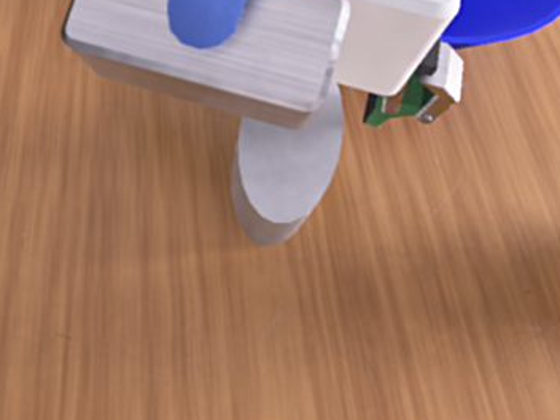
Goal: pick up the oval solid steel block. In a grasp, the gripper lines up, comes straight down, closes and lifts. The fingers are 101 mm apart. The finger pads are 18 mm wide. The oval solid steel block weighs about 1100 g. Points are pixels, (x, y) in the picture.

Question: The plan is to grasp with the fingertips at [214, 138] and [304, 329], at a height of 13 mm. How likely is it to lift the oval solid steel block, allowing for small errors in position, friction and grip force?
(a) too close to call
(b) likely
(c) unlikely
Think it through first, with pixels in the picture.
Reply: Way in: clear.
The fingers overlap it by 28 mm from their tips.
They meet a corner or a slope.
That's too steep for friction to hold.
Answer: c
